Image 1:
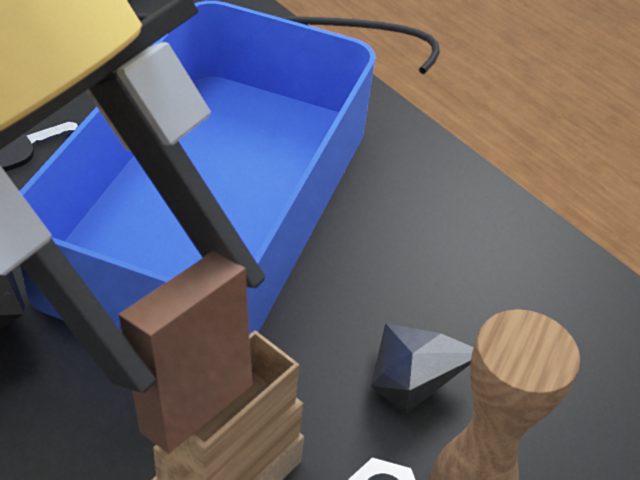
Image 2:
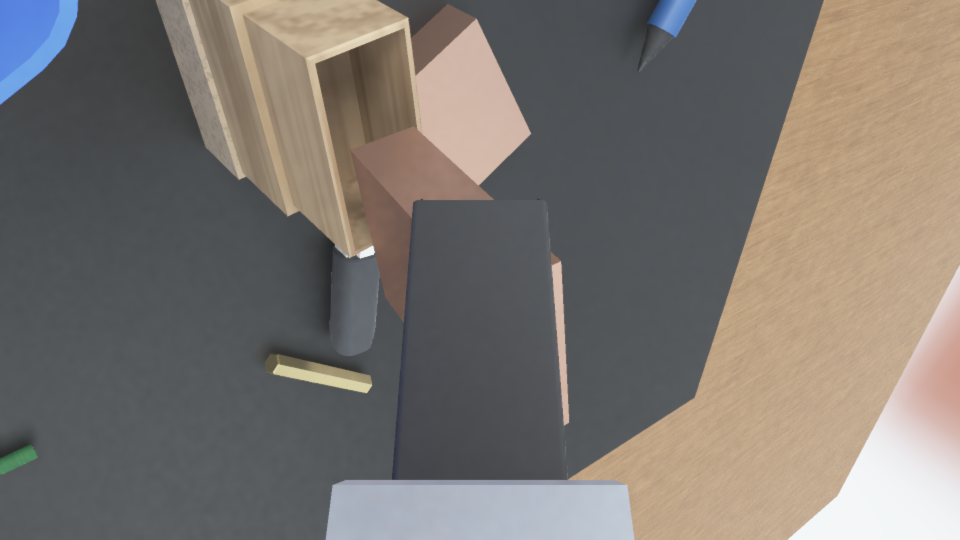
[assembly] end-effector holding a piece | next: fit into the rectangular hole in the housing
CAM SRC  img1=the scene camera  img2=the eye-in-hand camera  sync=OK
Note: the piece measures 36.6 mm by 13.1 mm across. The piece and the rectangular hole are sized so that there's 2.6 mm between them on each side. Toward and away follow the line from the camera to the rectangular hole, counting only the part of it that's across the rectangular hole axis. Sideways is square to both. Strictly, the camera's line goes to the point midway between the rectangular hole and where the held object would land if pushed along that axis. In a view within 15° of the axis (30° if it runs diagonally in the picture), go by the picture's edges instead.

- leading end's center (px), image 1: (197, 407)
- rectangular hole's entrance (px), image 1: (231, 385)
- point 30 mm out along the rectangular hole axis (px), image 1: (232, 329)
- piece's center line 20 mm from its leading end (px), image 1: (192, 363)
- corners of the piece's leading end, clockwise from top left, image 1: (139, 432), (223, 365), (252, 384), (168, 454)
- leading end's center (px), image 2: (398, 217)
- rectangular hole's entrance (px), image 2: (378, 146)
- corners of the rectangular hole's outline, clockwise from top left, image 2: (315, 63), (404, 27), (428, 212), (355, 251)
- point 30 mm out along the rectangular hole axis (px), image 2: (476, 220)
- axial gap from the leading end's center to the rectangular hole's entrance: 3.5 mm
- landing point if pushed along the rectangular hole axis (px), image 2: (389, 209)
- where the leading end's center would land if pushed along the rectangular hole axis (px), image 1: (197, 413)
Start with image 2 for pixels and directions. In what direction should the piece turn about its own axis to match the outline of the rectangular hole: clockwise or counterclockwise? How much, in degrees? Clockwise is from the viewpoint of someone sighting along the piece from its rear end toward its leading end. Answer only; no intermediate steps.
1° clockwise
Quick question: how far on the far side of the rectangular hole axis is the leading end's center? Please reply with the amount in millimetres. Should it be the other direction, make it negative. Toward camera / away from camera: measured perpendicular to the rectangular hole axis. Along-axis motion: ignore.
12.6
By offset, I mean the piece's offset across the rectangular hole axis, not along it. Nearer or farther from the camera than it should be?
farther
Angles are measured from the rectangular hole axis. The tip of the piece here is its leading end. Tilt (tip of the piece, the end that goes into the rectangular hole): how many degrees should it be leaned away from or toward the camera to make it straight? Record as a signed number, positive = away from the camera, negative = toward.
-8°
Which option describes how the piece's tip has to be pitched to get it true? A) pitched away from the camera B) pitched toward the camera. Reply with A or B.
B
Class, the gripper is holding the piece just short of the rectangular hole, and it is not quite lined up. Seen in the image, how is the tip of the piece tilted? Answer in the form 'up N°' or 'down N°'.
up 5°
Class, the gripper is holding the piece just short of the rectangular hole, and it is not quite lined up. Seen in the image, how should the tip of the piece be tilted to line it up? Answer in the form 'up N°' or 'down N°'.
down 5°
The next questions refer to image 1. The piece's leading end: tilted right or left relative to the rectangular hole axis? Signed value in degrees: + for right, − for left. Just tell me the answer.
4
